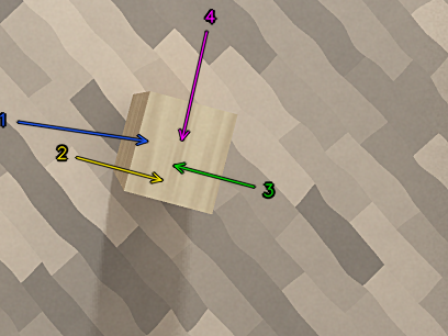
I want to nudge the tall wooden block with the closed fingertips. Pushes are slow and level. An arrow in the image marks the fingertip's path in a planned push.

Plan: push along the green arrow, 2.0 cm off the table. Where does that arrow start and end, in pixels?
From [254, 186] to [174, 165]

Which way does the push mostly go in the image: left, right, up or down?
left

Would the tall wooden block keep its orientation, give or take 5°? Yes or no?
No
